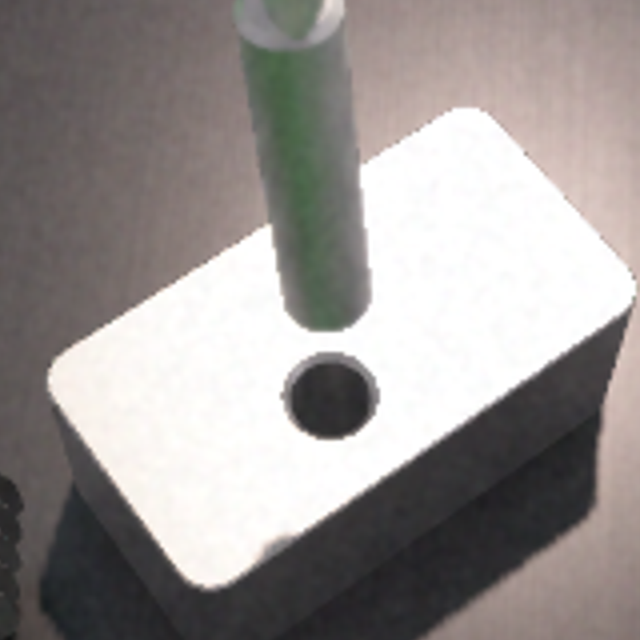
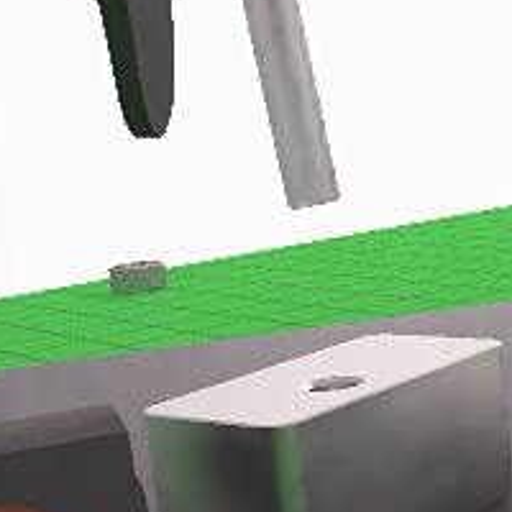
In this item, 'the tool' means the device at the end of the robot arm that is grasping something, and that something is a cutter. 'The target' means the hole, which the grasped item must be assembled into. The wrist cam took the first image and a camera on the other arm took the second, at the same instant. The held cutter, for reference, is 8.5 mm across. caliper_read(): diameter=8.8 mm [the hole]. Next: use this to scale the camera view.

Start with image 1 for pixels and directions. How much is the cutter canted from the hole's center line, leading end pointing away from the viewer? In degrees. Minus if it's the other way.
-7.2
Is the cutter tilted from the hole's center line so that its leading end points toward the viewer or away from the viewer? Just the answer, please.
toward
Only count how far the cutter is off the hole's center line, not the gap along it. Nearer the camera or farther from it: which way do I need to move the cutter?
Farther from it.
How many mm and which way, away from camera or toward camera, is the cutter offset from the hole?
3.7 mm toward the camera.
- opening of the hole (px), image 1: [330, 395]
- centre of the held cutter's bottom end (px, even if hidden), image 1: [328, 301]
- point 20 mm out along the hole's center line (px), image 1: [330, 311]
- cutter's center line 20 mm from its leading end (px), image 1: [310, 167]
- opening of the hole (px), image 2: [333, 383]
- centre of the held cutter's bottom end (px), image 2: [315, 205]
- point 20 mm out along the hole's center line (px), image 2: [318, 262]
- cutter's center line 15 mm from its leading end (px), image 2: [294, 110]
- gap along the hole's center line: 29.3 mm
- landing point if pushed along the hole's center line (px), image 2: [336, 388]
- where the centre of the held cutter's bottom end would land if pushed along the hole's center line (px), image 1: [328, 427]
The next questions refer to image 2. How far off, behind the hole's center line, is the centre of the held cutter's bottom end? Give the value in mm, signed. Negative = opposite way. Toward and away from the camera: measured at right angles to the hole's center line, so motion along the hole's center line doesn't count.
-3.6
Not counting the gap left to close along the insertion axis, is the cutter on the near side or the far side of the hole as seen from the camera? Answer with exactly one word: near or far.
near
